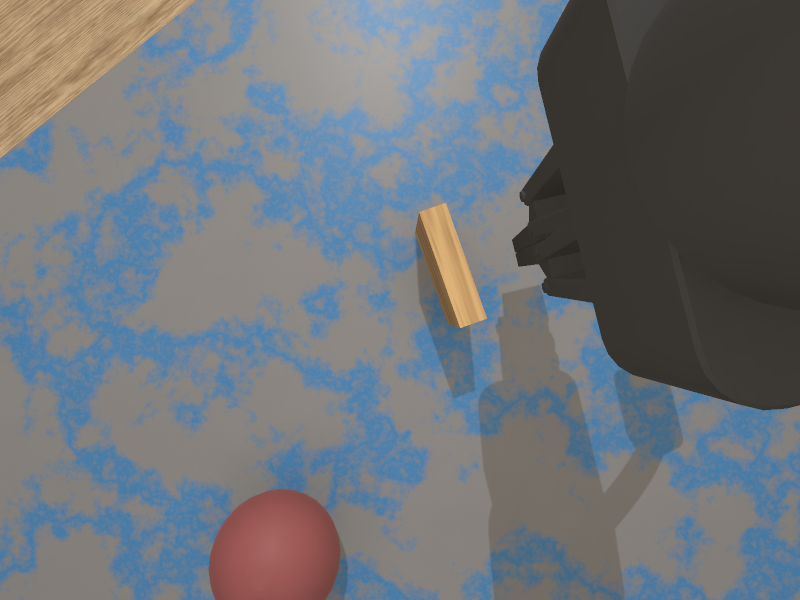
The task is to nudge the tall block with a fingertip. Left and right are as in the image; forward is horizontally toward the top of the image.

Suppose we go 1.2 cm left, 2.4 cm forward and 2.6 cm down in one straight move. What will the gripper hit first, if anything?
Nothing
